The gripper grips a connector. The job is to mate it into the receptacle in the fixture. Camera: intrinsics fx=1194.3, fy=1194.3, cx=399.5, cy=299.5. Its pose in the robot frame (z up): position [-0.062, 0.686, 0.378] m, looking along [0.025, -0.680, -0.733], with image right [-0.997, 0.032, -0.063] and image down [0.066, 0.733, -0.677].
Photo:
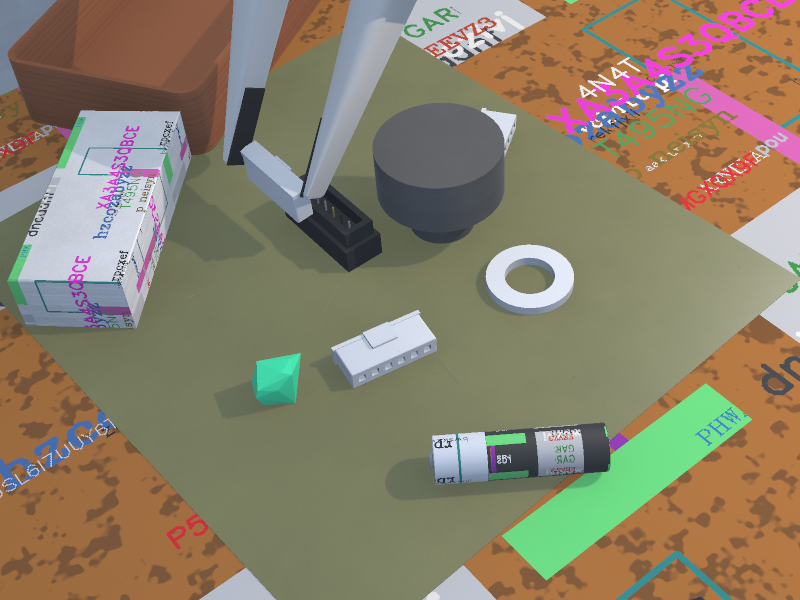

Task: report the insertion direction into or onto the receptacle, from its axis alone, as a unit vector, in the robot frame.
[0.00, 0.00, -1.00]

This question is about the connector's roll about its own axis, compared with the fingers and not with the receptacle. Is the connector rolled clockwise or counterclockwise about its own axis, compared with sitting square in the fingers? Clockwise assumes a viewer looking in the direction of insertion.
Clockwise

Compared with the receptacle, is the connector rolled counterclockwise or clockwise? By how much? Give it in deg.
Counterclockwise, 1°

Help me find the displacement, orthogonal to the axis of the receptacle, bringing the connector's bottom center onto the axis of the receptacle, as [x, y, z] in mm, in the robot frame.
[-21.5, 4.5, 0.0]

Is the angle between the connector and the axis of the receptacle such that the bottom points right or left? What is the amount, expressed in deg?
Right, 2°

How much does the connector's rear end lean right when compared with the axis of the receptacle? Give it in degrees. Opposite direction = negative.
-2

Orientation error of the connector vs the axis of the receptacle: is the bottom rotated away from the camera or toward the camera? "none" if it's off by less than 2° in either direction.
Away

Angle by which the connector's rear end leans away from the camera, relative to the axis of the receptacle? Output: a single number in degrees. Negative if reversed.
-4

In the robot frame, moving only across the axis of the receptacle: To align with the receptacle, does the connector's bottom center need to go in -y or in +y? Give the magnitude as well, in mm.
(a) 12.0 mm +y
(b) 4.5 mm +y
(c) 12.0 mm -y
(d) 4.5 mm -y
b

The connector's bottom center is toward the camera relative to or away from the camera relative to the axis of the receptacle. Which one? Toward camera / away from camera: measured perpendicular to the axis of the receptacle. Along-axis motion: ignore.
Away

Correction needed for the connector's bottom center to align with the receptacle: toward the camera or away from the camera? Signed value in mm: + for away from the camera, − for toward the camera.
-7.3

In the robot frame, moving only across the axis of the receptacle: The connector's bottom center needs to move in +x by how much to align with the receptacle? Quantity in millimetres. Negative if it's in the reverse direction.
-21.5
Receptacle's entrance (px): x=328, y=201
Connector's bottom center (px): x=280, y=195
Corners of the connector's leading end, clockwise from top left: x=247, y=178, x=262, y=169, x=313, y=213, x=298, y=223
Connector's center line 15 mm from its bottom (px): x=274, y=172
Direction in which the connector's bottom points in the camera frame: [0.09, 0.63, 0.77]
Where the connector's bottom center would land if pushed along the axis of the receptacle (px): x=280, y=198
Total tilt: 4°
